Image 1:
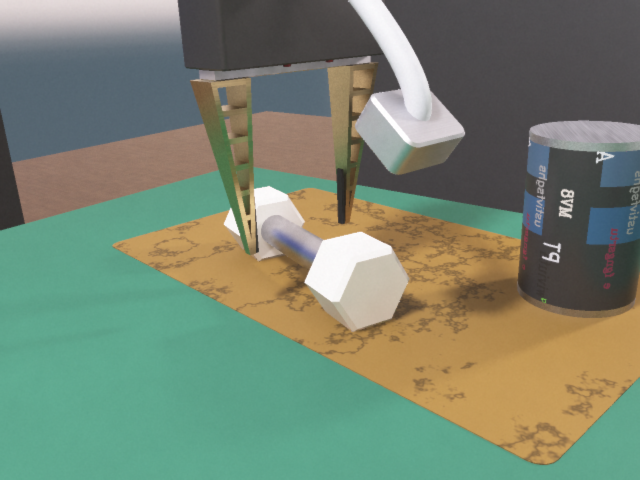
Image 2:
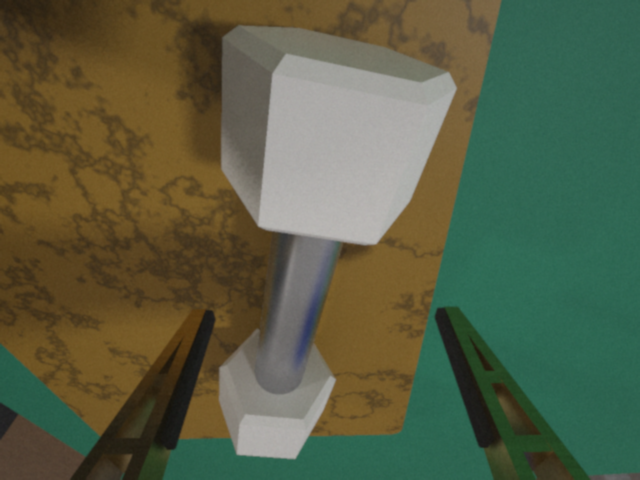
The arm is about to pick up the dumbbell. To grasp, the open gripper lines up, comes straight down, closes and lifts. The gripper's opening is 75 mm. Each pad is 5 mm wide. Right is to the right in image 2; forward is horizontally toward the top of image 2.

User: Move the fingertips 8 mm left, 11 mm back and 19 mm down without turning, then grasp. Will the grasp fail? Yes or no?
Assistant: No
